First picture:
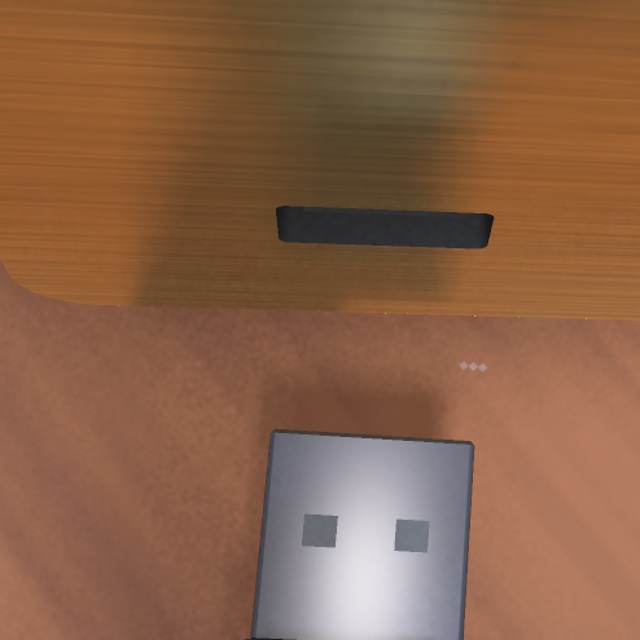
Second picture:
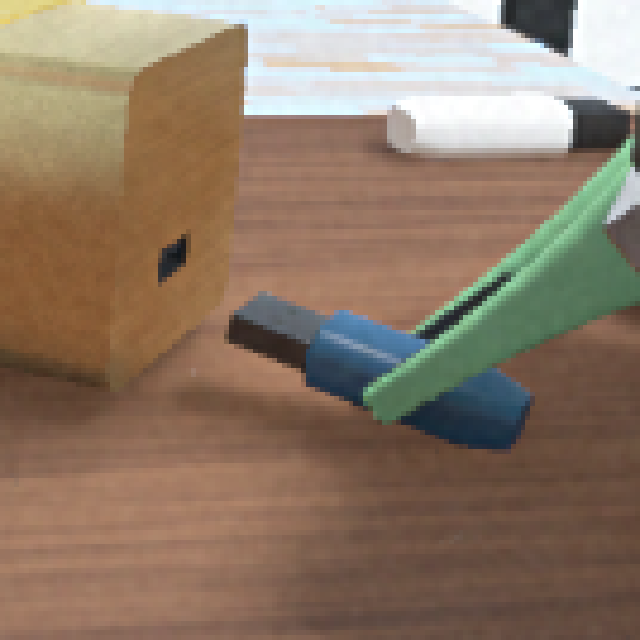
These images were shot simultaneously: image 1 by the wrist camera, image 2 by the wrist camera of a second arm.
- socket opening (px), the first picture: (385, 228)
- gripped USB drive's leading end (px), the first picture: (373, 438)
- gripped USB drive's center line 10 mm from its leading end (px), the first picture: (360, 609)
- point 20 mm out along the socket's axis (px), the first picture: (375, 568)
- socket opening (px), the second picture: (173, 258)
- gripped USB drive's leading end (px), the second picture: (242, 315)
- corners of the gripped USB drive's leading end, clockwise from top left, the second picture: (231, 312), (261, 290), (254, 318), (223, 341)
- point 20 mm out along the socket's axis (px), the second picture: (308, 283)
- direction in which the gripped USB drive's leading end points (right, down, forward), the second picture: [-0.85, -0.31, 0.43]
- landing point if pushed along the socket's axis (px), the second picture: (169, 301)
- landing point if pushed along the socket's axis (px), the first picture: (378, 270)
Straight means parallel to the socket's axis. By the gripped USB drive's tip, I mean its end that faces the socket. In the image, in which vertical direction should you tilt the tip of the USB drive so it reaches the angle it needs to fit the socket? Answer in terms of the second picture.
Down
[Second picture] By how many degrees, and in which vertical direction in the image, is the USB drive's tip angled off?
10° up
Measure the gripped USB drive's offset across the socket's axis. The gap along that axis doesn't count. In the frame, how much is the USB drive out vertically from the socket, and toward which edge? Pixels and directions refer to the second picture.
6 mm, toward the bottom edge
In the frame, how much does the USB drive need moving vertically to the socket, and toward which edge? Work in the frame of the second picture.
6 mm, toward the top edge
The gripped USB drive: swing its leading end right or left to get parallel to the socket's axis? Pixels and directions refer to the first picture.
left
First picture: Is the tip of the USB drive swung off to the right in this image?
Yes.
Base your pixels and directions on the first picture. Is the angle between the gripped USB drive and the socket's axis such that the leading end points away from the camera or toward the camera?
toward
